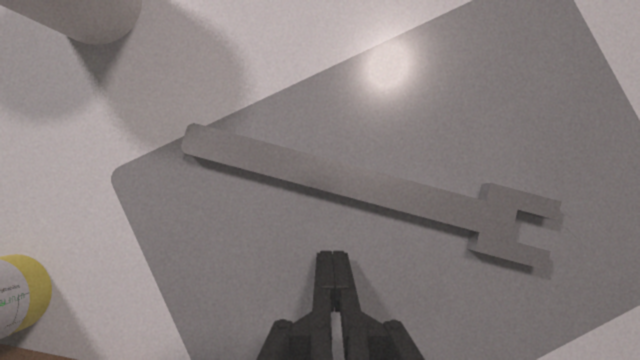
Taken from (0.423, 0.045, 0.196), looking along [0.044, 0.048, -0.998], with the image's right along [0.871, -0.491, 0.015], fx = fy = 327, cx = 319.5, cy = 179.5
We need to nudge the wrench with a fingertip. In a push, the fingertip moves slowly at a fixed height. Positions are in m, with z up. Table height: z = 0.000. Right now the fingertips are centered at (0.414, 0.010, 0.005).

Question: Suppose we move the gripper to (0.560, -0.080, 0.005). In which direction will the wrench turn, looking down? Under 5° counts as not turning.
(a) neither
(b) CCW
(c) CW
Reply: a
